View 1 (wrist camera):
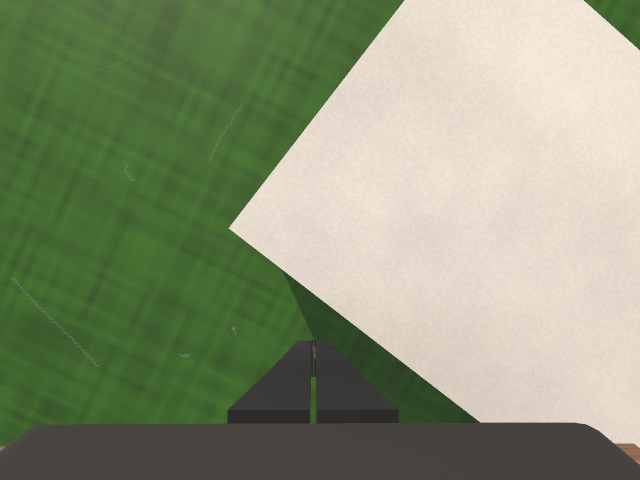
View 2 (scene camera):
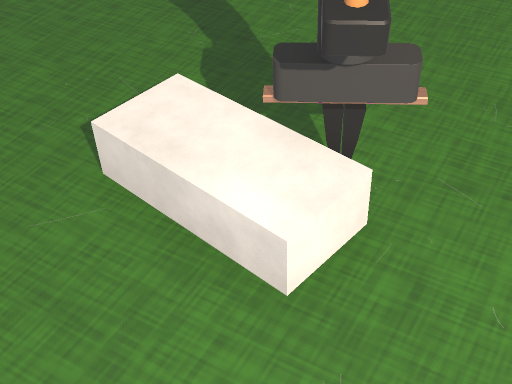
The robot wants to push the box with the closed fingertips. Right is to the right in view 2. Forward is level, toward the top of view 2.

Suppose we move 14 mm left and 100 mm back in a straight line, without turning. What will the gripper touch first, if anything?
The box
